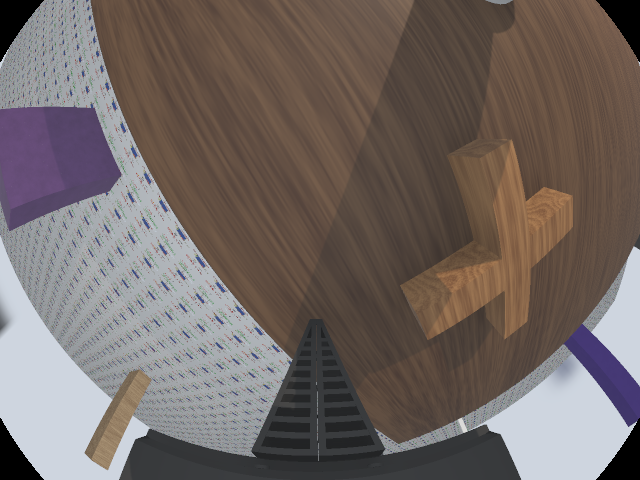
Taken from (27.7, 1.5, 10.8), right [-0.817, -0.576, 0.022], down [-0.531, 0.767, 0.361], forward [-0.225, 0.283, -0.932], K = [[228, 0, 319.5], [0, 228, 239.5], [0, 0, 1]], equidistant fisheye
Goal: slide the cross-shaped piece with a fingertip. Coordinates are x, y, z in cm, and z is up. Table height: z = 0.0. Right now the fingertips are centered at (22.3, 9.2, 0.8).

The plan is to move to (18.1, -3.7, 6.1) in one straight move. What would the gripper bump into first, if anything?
Nothing
